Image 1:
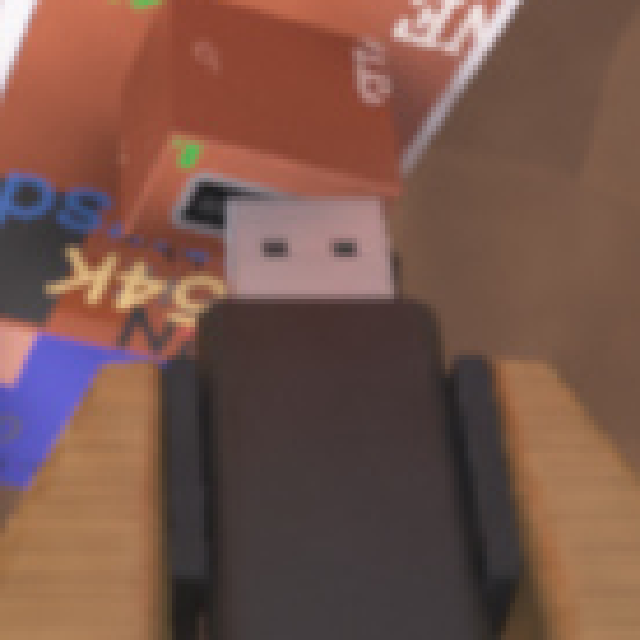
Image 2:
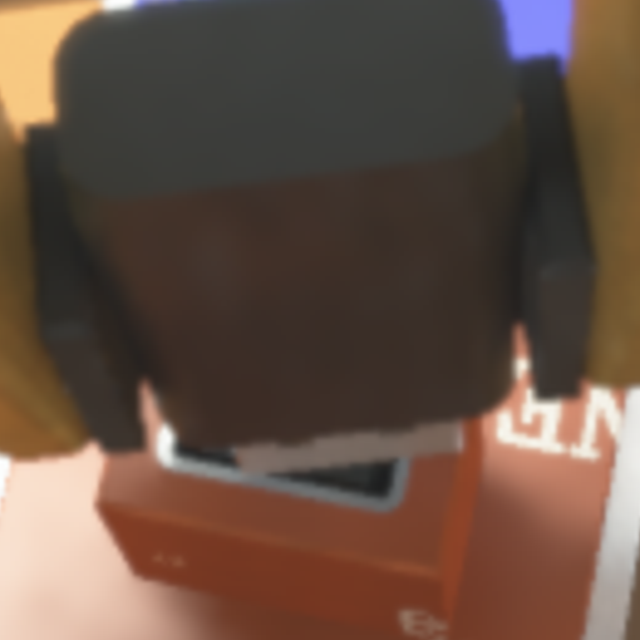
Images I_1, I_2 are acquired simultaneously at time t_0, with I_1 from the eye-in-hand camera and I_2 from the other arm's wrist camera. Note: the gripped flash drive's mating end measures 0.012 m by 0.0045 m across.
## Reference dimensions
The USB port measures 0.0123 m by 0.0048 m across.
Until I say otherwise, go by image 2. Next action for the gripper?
Turn the gripped flash drive 18.7 degrees clockwise, as seen from its rear end. Shift the gripped flash drive 3 mm left. Then slide it straight in.
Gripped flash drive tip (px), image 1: (302, 216)
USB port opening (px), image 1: (260, 216)
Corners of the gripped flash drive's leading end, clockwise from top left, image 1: (228, 195), (381, 195), (374, 236), (225, 236)
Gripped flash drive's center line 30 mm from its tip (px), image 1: (333, 531)
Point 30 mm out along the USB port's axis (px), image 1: (285, 531)
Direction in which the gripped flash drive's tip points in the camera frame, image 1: [0.00, -0.77, 0.64]
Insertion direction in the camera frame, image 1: [0.00, -0.77, 0.64]
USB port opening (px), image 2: (287, 436)
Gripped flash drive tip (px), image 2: (346, 425)
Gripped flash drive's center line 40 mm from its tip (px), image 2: (292, 142)
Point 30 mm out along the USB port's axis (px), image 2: (235, 246)
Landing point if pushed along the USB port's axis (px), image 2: (346, 426)
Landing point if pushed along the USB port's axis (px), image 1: (302, 214)
